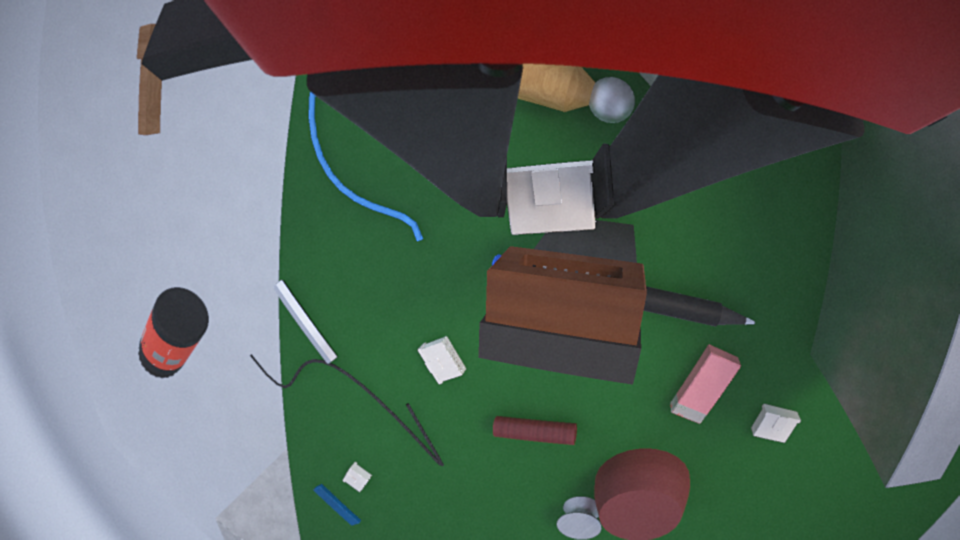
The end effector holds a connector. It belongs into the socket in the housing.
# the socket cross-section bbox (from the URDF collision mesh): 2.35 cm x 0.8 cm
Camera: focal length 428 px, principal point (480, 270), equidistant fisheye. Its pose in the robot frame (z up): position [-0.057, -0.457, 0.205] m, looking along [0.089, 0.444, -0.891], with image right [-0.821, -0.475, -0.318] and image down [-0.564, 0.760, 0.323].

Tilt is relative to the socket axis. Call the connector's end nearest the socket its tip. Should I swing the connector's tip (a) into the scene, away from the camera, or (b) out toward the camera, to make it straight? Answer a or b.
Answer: b

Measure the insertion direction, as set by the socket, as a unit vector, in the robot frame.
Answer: [-0.48, 0.88, 0.00]

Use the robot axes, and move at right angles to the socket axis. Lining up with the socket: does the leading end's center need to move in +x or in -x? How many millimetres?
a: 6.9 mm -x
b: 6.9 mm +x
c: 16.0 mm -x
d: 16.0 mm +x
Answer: a

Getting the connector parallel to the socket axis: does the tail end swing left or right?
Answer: Right

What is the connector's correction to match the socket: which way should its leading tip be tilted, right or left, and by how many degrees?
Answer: Left, 10 degrees

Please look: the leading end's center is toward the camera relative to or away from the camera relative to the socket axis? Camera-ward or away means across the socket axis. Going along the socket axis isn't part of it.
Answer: Away

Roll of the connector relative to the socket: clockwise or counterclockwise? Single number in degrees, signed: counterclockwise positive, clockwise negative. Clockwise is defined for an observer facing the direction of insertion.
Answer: +3

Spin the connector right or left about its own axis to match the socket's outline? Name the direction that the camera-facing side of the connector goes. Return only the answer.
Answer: Left

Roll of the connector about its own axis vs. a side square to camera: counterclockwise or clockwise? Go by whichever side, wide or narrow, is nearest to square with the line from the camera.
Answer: Clockwise

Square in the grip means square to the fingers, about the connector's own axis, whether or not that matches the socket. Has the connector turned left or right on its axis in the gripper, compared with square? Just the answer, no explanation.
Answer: Left
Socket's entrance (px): (571, 265)
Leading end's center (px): (553, 228)
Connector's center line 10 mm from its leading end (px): (549, 193)
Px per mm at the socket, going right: 4.4
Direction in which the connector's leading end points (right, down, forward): [0.16, 0.92, 0.35]
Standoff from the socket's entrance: 2.3 mm
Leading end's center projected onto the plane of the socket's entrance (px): (553, 236)
